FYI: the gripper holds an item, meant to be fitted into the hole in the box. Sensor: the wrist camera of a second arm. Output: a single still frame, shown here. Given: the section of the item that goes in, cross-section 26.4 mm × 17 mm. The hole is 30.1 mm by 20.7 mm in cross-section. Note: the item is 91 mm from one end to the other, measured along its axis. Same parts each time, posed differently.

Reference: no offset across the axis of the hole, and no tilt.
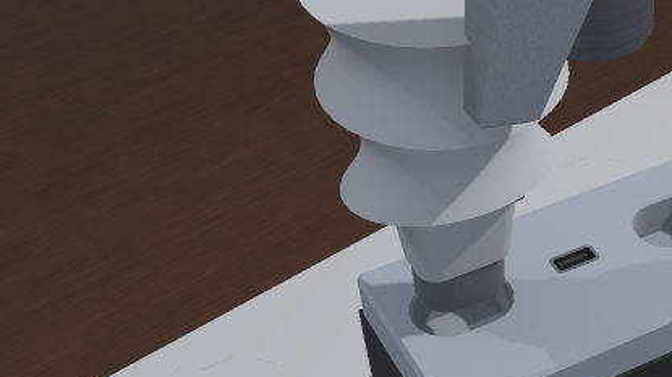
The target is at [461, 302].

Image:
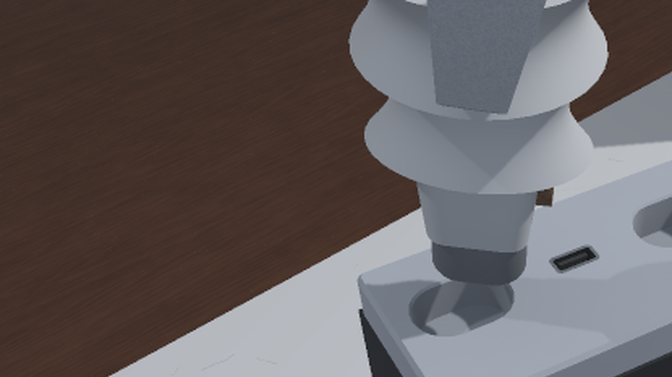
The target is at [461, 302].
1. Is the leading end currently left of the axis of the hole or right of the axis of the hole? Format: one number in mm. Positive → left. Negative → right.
-5.8
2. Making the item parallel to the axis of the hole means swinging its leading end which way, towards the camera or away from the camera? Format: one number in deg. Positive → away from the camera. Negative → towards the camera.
-1
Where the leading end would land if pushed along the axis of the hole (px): [481, 295]
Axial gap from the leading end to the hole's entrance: 12.6 mm

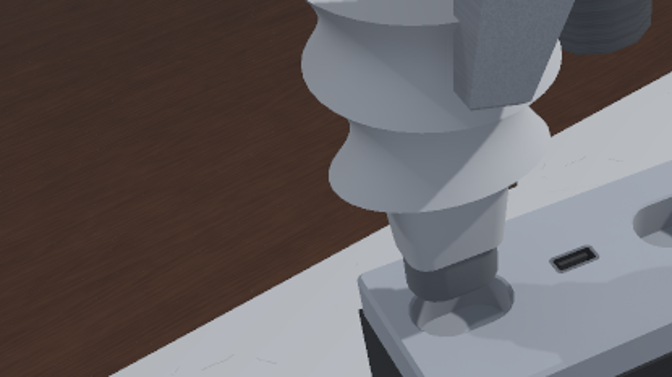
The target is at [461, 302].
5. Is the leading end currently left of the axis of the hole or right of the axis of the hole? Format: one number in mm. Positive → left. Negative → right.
+1.8
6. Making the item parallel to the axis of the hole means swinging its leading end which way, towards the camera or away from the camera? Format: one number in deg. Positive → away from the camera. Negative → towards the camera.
0
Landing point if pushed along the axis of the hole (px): [455, 305]
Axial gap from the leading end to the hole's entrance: 11.9 mm

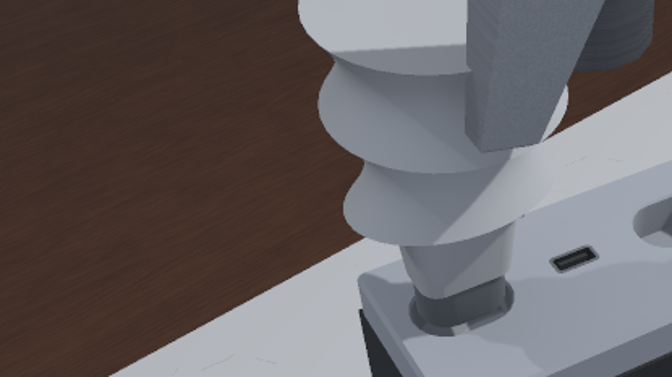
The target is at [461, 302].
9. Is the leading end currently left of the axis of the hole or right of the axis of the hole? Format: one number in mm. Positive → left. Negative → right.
0.0
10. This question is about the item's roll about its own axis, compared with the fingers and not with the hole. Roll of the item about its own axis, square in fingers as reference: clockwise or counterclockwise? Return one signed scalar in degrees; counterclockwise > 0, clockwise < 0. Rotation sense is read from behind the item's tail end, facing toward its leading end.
0
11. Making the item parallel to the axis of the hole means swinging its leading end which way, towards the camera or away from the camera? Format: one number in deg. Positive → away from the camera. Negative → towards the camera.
0
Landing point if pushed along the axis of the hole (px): [461, 304]
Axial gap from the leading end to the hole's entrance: 1.2 mm

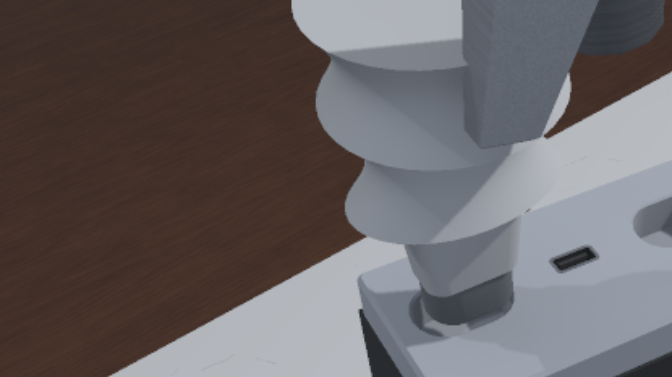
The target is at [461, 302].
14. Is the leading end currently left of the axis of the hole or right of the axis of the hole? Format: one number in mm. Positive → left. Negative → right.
-2.1
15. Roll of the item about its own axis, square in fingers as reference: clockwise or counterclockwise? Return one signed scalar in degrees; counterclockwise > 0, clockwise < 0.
0
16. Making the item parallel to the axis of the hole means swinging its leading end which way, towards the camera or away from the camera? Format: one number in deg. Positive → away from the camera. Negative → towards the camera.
-1
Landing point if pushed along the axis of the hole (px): [470, 310]
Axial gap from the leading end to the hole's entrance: 5.0 mm

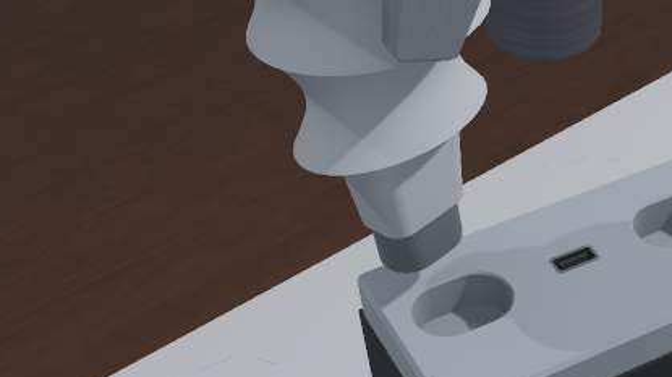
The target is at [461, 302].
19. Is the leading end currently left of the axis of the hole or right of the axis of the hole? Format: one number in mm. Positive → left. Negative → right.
+9.6
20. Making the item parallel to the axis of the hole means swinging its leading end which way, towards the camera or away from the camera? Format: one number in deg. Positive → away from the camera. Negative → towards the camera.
+6
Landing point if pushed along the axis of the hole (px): [426, 277]
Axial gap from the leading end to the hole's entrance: 12.0 mm

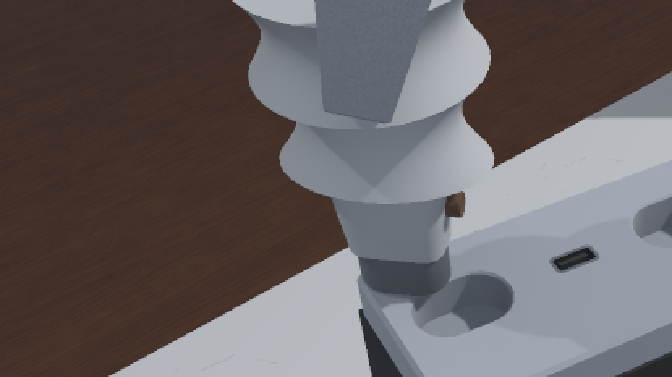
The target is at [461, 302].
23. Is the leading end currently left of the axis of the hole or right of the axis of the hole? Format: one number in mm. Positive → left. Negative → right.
+14.9
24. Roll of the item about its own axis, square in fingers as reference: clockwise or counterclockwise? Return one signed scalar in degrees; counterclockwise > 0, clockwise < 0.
-12
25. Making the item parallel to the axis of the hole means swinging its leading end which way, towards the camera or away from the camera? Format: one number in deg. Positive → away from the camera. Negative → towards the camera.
+3
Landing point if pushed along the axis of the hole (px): [407, 278]
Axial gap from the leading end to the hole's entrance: 0.8 mm
